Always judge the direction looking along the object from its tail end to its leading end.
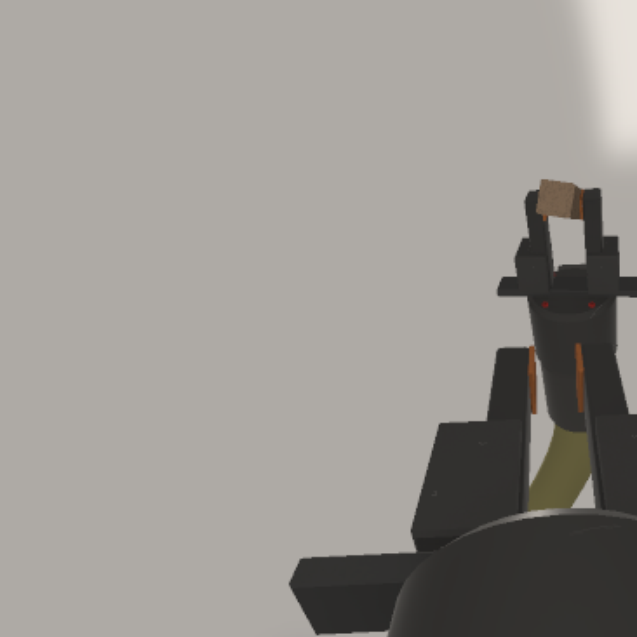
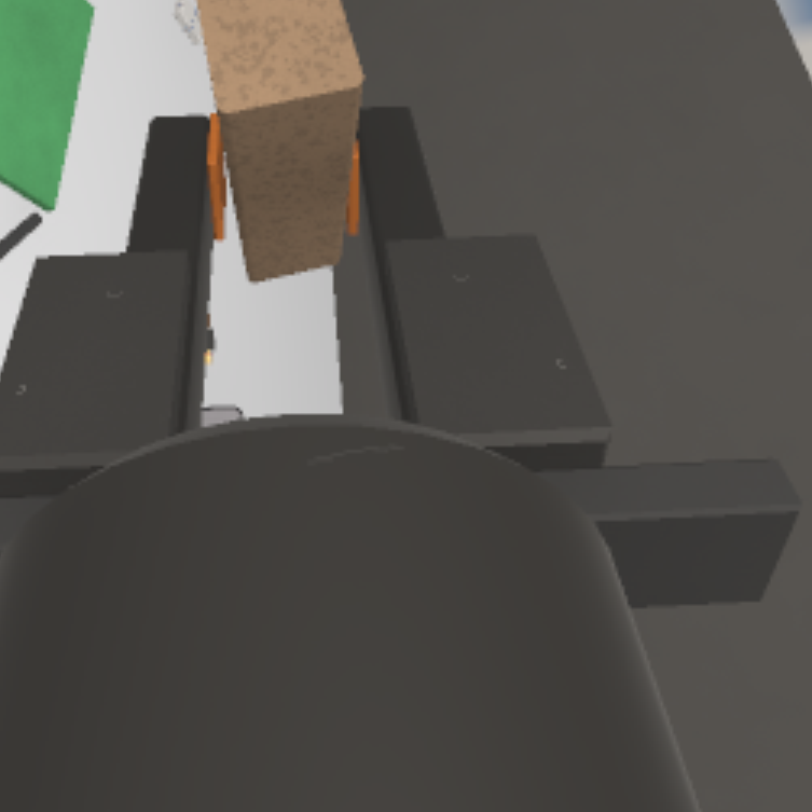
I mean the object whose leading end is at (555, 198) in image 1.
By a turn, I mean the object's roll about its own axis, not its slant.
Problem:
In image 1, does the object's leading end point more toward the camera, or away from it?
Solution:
toward
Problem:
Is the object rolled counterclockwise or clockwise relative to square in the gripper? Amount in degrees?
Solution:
counterclockwise, 9.9 degrees
